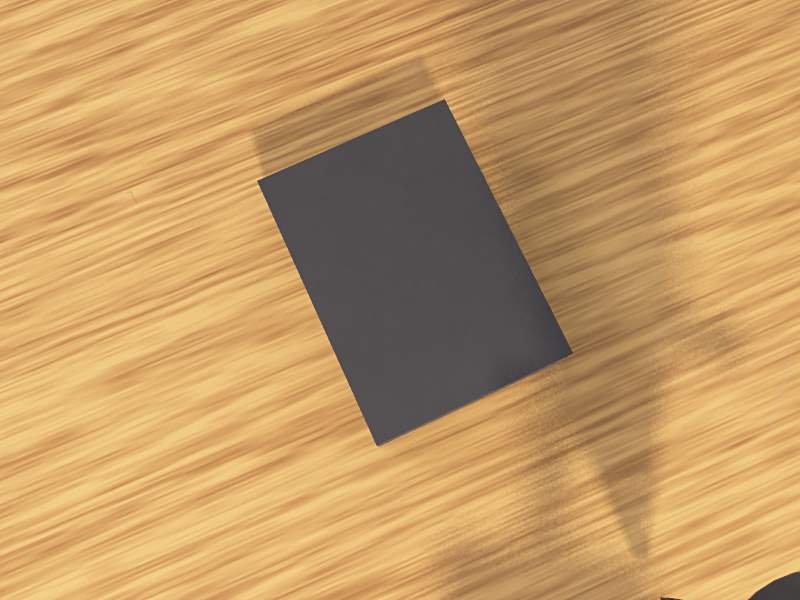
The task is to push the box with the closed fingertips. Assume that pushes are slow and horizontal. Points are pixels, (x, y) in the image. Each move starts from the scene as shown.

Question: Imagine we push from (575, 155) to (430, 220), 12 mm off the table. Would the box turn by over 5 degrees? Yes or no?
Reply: Yes

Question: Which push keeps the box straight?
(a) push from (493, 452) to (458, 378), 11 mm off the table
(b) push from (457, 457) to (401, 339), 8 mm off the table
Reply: (a)

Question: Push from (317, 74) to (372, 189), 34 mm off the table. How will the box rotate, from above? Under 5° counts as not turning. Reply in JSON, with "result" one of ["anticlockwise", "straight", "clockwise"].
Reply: {"result": "straight"}

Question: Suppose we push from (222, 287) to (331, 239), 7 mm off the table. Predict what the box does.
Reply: It slides, and turns clockwise by about 20° (seen from above).

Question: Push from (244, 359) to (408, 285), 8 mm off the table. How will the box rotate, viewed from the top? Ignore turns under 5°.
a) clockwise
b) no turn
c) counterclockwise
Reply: b

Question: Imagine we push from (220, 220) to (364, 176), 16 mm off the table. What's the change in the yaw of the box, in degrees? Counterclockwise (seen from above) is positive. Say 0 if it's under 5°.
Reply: -31

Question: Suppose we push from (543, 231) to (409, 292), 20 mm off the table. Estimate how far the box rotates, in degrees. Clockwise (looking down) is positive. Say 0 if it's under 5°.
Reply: 13

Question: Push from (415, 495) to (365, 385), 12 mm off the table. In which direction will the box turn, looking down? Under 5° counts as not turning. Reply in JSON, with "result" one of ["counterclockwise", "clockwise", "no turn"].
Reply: {"result": "clockwise"}

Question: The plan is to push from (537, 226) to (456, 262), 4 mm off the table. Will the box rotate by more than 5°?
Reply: No

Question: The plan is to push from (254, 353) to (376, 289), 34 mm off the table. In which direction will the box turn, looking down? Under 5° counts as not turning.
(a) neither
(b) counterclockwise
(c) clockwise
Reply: a

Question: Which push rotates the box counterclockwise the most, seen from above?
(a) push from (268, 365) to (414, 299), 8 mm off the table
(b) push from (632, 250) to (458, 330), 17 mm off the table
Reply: (a)
